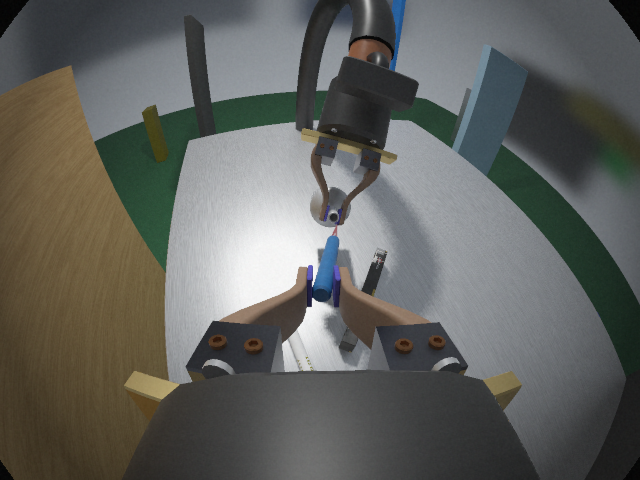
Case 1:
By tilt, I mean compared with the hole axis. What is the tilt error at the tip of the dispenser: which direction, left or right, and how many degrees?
Right, 8°

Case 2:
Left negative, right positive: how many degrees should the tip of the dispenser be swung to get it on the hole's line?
-8°

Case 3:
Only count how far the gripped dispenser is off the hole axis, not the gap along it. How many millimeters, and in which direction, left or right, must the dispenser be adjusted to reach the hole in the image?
2.3 mm, left

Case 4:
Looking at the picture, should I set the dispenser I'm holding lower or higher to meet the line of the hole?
higher

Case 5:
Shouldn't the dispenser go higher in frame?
Yes

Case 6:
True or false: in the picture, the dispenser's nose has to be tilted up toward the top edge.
False

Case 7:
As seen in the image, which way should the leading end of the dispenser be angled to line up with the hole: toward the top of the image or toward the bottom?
bottom

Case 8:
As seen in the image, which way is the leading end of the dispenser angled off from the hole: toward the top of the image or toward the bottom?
top
